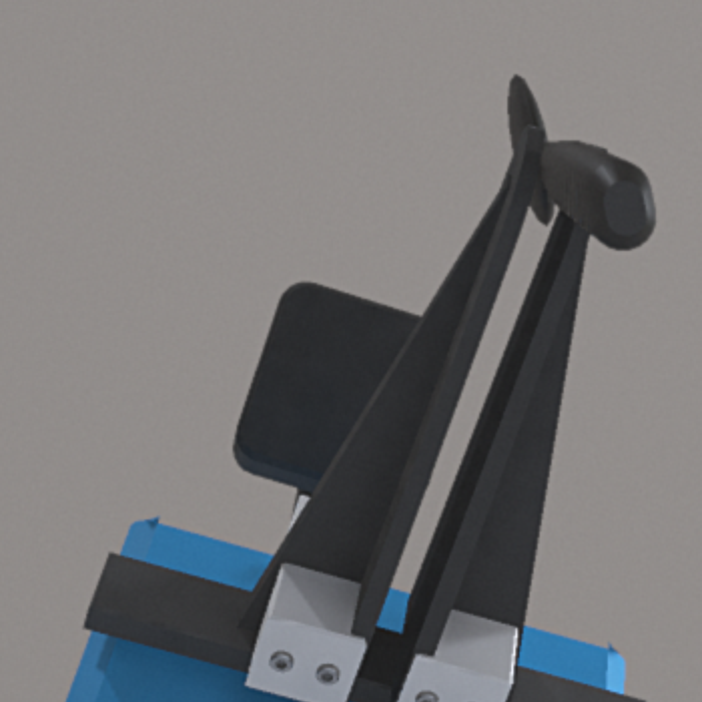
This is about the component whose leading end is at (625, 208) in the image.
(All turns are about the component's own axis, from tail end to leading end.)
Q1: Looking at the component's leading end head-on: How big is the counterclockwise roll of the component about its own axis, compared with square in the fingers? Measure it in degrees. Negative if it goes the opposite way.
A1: +28.4
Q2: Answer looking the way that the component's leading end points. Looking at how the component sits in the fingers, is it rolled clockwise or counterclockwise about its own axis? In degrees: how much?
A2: Clockwise, 28.4 deg
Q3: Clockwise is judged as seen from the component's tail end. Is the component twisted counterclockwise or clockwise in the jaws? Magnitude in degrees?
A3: Clockwise, 28.4 deg
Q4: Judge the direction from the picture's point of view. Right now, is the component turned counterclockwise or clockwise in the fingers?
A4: Counterclockwise
